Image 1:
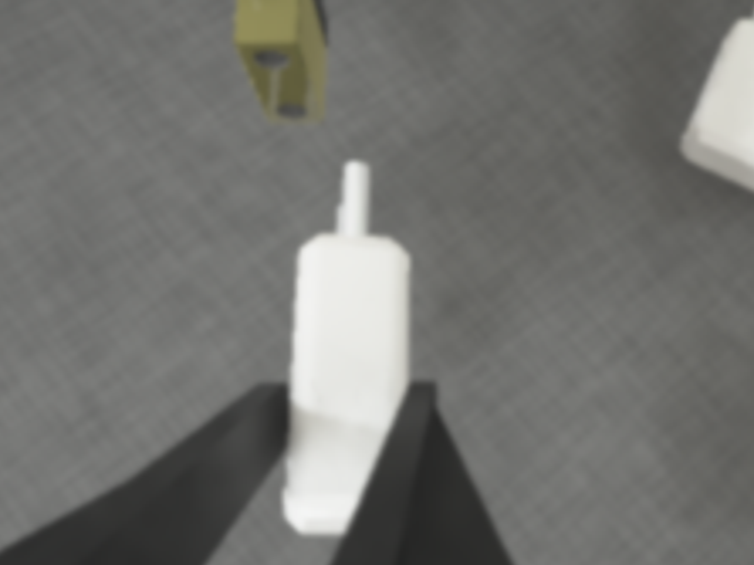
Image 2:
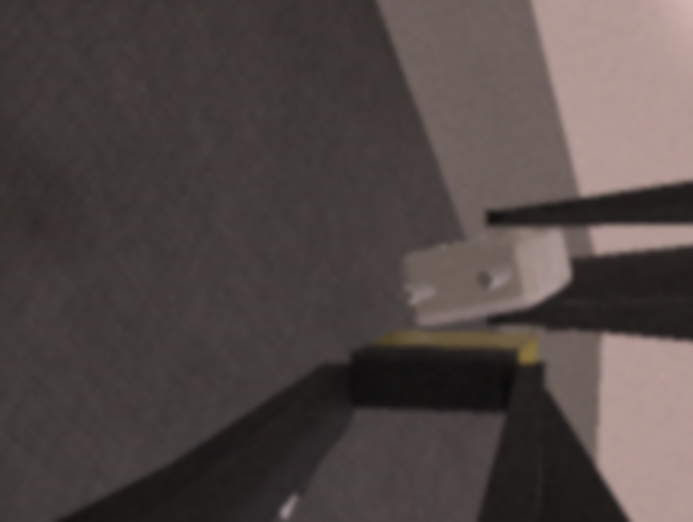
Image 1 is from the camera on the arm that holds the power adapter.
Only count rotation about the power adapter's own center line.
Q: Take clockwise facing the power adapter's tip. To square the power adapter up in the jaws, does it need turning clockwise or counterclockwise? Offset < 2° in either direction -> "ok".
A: Clockwise

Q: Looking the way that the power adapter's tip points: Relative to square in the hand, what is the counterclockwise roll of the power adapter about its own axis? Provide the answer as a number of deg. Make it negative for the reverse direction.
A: -12

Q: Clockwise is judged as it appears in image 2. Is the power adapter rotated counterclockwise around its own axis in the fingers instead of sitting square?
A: Yes

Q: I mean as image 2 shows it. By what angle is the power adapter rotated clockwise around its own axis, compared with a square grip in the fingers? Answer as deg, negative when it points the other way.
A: -12
